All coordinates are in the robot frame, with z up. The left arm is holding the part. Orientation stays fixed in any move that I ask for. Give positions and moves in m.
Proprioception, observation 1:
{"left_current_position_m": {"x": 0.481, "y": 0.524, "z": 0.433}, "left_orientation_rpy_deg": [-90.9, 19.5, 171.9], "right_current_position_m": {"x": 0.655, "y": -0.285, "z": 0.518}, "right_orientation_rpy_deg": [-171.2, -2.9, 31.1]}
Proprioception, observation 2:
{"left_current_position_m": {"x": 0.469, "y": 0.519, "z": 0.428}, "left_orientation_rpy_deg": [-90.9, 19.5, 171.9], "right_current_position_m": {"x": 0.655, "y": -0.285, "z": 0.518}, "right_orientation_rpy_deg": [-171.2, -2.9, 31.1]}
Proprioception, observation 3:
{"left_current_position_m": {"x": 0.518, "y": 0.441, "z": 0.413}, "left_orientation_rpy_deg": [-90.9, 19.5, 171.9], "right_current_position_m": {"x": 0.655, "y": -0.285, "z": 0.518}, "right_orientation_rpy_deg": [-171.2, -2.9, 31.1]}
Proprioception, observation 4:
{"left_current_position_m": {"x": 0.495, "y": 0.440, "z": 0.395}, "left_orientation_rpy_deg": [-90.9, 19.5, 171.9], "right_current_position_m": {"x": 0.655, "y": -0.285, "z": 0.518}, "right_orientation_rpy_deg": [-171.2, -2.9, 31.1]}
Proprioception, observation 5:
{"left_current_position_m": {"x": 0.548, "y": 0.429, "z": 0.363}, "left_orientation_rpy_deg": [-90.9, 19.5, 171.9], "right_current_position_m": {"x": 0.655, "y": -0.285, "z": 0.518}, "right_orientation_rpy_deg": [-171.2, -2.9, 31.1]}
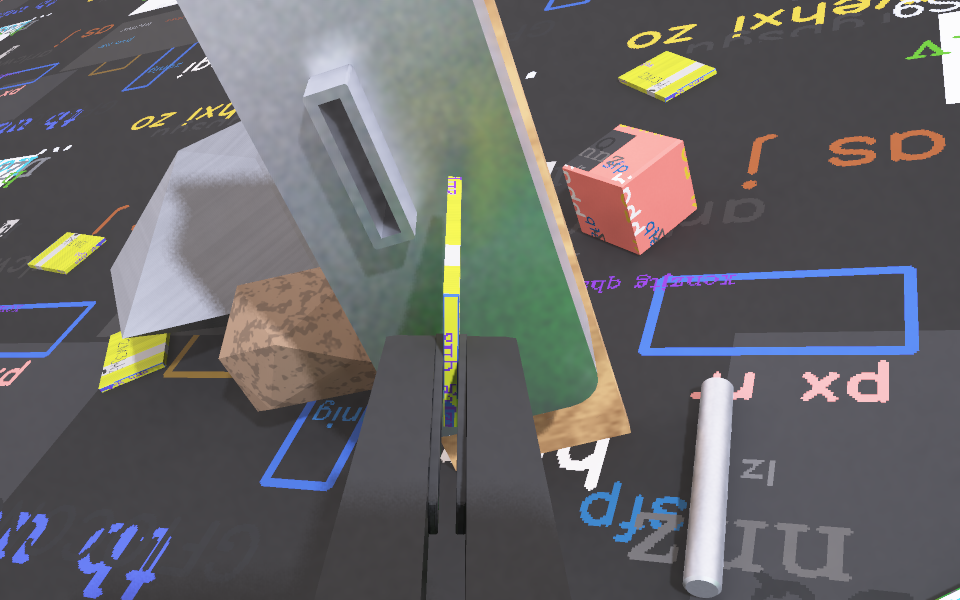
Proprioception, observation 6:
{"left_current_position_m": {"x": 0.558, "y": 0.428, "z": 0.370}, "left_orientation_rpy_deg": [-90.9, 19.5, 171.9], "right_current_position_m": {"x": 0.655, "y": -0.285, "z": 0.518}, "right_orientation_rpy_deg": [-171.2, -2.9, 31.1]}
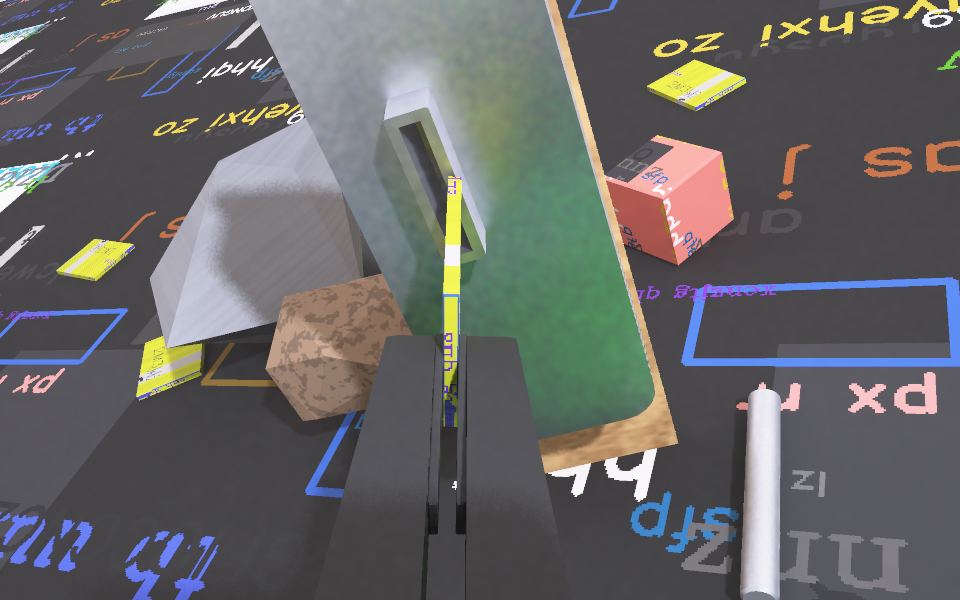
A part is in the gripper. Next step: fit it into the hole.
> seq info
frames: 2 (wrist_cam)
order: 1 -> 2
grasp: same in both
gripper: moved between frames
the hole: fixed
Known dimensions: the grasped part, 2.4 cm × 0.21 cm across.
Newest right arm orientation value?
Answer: [-171.2, -2.9, 31.1]
